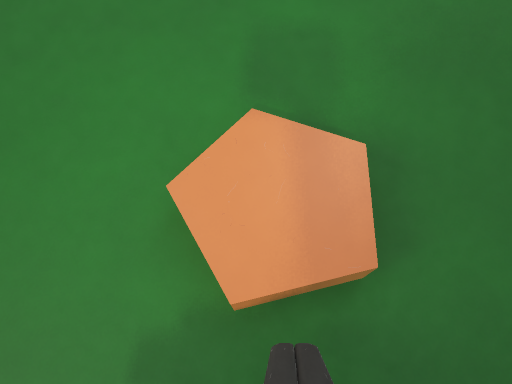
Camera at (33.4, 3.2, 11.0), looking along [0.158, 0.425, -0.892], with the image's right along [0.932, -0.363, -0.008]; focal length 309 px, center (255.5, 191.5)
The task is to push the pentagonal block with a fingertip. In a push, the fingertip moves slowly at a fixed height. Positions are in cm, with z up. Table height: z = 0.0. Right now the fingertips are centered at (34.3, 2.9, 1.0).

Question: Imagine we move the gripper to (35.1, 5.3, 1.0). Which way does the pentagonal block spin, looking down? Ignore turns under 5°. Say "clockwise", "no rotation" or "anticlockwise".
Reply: no rotation
